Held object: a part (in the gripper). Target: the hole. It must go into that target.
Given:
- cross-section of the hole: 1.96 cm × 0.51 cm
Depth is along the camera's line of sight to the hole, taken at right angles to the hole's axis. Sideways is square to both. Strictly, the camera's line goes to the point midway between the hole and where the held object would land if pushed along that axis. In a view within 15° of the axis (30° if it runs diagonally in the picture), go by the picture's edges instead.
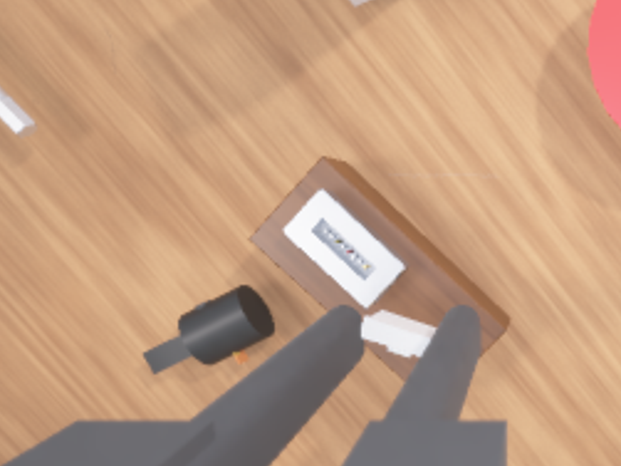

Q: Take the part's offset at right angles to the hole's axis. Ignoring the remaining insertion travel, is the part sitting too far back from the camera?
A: No.

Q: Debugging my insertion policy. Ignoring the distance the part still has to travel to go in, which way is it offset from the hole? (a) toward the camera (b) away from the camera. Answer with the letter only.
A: a

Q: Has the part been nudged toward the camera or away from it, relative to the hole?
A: Toward it

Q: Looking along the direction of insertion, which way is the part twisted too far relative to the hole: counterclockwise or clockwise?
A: counterclockwise

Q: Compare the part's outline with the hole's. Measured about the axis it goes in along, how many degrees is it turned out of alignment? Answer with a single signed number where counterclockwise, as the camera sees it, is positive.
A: +25 degrees

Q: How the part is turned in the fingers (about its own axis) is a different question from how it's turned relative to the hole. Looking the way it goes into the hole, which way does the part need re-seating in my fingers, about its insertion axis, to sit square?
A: Counterclockwise

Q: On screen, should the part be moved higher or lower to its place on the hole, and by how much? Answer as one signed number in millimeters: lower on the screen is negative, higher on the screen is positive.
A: +27 mm
